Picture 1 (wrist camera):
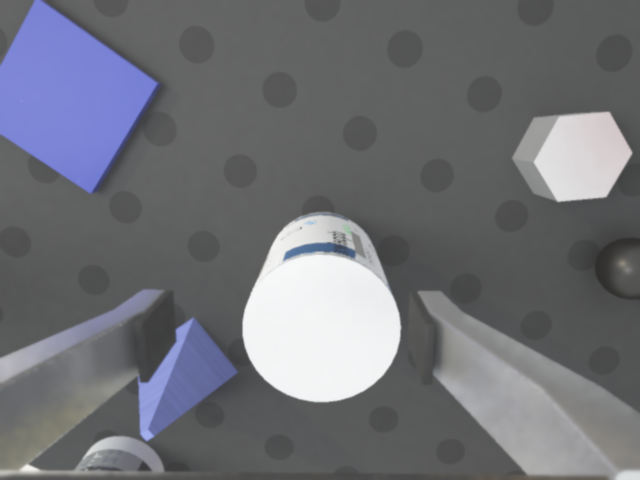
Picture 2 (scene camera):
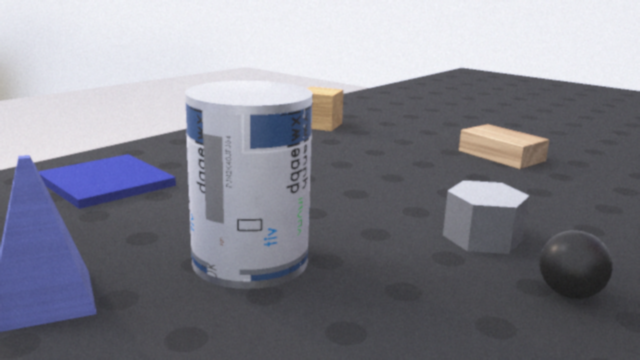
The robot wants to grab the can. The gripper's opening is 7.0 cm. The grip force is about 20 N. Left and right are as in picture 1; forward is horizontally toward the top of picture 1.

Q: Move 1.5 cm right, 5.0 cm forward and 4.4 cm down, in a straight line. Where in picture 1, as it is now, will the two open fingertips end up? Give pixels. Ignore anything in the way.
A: [243, 140] and [435, 141]

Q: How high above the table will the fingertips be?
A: 14.2 cm

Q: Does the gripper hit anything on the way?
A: No.

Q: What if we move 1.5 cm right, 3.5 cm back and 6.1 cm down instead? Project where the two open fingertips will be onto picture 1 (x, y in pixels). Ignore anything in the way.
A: [257, 338] and [417, 338]

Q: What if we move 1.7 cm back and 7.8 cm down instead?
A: [228, 286] and [379, 287]

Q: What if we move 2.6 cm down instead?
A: [197, 288] and [396, 289]
